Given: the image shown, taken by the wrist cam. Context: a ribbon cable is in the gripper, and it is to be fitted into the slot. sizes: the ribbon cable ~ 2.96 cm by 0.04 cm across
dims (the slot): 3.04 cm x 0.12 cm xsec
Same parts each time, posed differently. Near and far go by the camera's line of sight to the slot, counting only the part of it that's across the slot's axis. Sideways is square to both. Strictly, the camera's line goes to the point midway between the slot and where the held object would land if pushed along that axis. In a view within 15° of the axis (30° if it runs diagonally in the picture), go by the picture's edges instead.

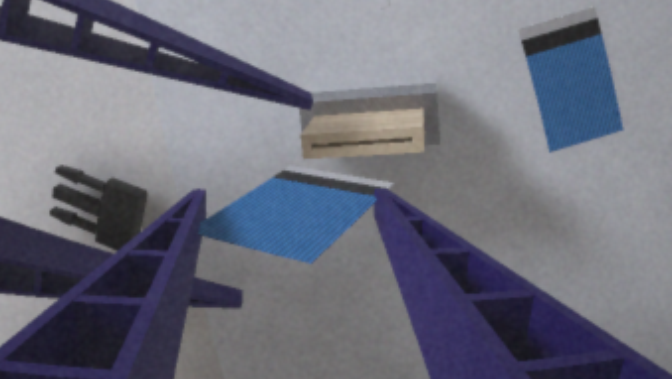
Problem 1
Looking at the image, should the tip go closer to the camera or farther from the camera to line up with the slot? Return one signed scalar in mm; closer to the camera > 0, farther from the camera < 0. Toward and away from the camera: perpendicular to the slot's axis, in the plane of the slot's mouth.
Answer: 2.2
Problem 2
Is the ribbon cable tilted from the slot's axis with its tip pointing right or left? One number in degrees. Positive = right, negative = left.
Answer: 15
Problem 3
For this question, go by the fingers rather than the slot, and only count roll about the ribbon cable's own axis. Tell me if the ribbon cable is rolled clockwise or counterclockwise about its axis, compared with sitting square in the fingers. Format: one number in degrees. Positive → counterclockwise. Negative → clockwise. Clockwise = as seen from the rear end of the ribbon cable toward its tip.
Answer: 1
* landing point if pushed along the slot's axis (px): (352, 147)

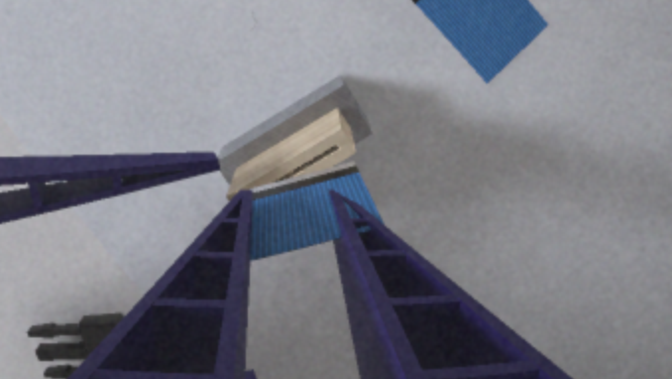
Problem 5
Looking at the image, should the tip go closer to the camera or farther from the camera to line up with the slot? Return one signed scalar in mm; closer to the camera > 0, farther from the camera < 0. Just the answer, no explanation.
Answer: -1.3
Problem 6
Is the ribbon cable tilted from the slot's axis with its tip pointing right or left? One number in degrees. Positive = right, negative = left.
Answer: -4
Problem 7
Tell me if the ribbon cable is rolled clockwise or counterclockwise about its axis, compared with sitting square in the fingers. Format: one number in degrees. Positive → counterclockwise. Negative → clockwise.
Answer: 15
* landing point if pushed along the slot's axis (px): (300, 171)

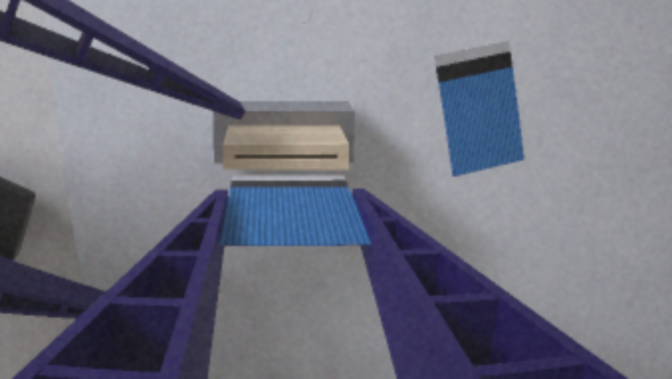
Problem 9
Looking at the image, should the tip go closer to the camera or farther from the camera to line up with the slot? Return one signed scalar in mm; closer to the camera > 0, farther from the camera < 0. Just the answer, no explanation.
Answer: 0.0
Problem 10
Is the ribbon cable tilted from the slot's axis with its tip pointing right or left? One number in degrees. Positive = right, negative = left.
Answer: 0
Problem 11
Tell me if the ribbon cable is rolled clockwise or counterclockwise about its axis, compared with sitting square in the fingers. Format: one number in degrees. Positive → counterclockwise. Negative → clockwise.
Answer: 0
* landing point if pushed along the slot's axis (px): (286, 157)

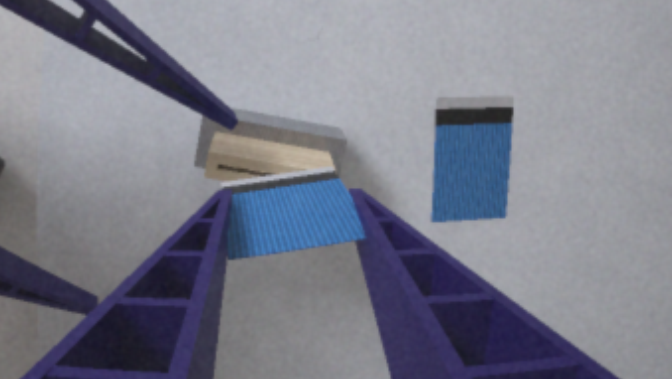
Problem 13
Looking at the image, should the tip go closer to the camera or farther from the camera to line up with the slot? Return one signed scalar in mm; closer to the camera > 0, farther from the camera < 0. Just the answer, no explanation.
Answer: -3.7
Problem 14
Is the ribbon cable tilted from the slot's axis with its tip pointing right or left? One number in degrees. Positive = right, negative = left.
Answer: -6
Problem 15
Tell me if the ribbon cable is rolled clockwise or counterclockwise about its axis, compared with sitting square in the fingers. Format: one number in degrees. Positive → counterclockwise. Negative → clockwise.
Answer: 7
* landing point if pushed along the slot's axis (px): (276, 163)

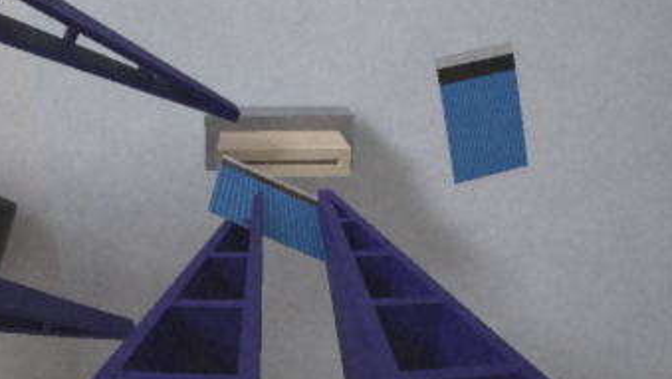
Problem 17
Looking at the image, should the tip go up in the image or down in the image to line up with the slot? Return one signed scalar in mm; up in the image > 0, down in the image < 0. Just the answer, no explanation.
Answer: 2.1
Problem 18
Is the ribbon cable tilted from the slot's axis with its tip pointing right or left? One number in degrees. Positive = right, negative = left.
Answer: 1
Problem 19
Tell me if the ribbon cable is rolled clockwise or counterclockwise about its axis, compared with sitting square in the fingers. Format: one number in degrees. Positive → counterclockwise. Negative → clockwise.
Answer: -25
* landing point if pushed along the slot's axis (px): (273, 170)

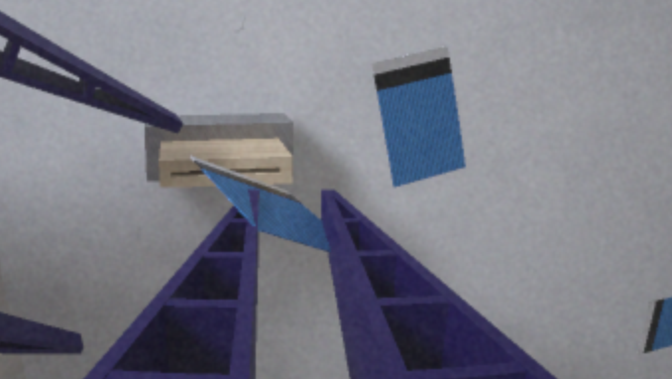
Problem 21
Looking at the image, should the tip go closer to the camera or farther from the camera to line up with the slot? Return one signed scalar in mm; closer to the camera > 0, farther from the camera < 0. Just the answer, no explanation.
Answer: -0.9
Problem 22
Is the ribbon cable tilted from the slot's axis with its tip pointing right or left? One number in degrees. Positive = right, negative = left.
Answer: -12
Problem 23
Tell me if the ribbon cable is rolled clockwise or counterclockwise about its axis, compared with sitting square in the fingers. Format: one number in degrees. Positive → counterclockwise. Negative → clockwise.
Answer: -27
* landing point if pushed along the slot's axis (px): (236, 165)

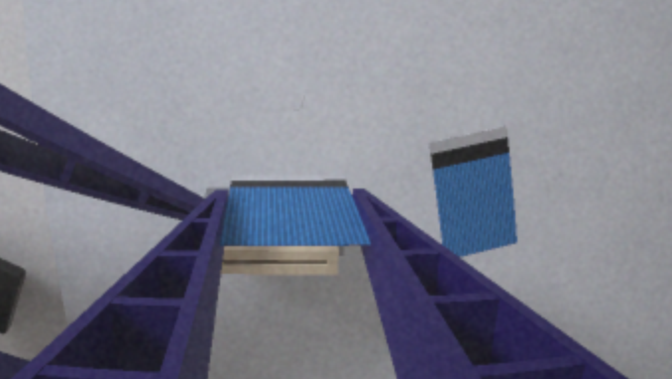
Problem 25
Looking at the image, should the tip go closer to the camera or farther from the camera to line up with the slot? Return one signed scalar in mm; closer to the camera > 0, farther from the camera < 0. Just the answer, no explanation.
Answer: -28.8
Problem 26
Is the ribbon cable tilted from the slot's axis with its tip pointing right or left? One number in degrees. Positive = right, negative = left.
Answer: 0
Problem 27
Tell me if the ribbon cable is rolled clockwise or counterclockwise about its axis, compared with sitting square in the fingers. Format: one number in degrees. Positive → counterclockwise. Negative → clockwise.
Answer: 0
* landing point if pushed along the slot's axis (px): (287, 167)

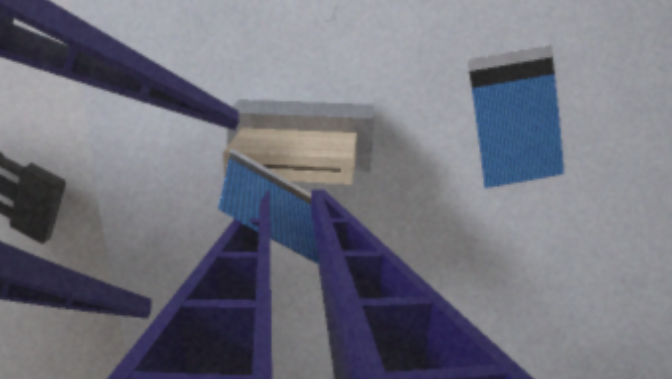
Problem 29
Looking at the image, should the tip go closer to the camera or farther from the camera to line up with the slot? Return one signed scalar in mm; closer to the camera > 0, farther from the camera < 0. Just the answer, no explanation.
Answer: -2.0
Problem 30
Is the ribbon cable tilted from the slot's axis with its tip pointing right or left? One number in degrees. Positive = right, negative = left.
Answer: -8
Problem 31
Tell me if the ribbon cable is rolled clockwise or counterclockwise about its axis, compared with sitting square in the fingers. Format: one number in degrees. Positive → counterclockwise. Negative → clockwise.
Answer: -31
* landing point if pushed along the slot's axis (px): (287, 161)
